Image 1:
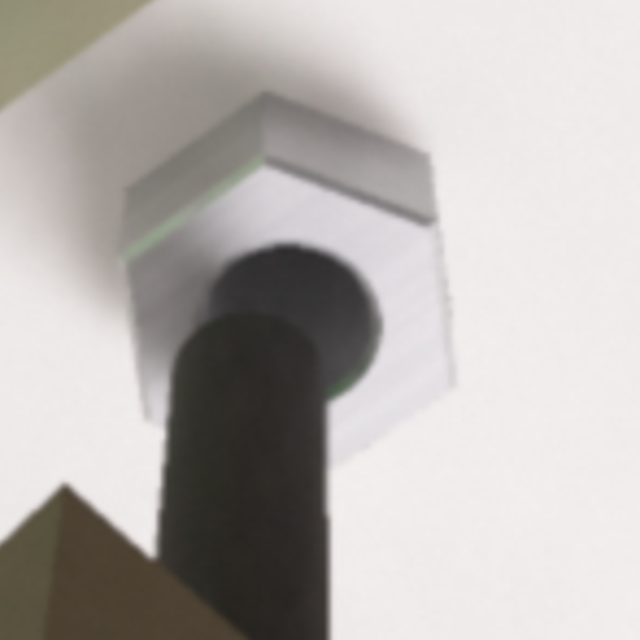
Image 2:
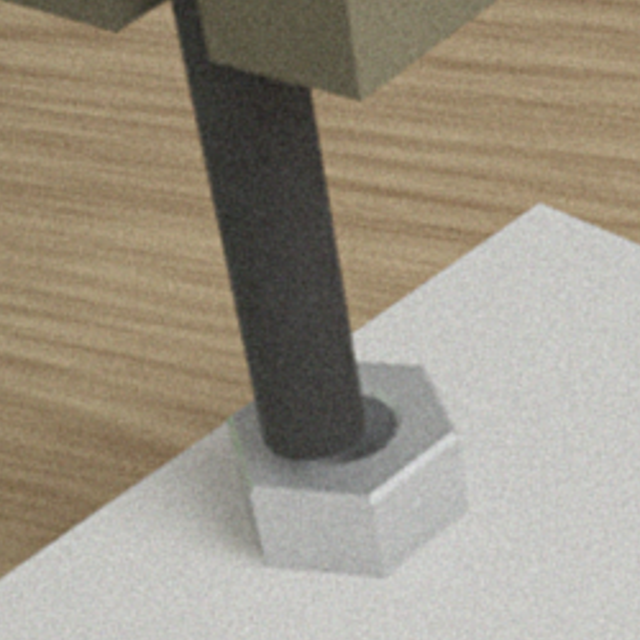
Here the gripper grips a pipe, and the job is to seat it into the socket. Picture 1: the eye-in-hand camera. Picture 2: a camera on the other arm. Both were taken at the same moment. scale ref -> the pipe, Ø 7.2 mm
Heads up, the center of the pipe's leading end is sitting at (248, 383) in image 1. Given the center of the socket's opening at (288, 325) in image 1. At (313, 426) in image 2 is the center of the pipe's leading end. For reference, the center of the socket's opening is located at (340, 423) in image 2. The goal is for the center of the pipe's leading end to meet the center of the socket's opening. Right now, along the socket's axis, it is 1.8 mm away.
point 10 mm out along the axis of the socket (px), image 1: (286, 441)
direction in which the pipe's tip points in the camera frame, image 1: [0.03, -0.24, 0.97]
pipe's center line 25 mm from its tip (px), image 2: (254, 109)
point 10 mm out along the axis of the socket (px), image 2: (319, 308)
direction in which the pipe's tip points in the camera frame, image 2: [0.09, 0.80, 0.59]
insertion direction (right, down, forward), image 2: [0.09, 0.80, 0.59]
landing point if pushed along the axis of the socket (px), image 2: (317, 445)
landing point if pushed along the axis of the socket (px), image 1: (249, 363)

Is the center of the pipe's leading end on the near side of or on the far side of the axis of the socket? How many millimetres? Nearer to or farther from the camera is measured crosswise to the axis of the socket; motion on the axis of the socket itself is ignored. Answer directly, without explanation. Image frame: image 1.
far side, 2.0 mm

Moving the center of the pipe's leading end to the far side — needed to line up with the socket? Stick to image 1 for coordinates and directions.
no
